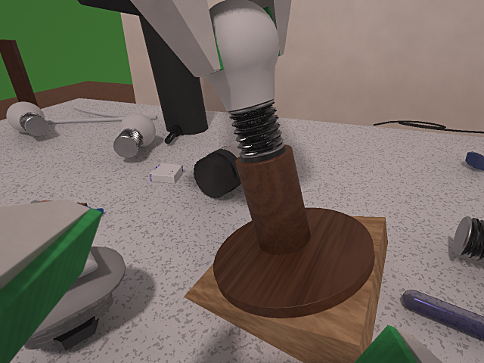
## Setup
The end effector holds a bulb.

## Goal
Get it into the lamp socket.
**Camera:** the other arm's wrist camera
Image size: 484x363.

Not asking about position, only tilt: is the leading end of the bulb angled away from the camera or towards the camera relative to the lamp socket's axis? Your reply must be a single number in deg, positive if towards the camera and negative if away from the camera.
0.0

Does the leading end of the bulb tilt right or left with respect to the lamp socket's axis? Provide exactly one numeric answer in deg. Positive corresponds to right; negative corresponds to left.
0.0
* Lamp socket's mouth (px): [263, 154]
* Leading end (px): [262, 150]
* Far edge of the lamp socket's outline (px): [261, 148]
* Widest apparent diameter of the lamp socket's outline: 48 px
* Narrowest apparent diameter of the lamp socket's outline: 13 px
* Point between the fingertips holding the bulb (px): [243, 65]
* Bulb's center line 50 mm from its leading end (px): [238, 55]
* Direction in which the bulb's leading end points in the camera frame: [0.26, 0.91, 0.33]
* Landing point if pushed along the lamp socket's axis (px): [263, 154]
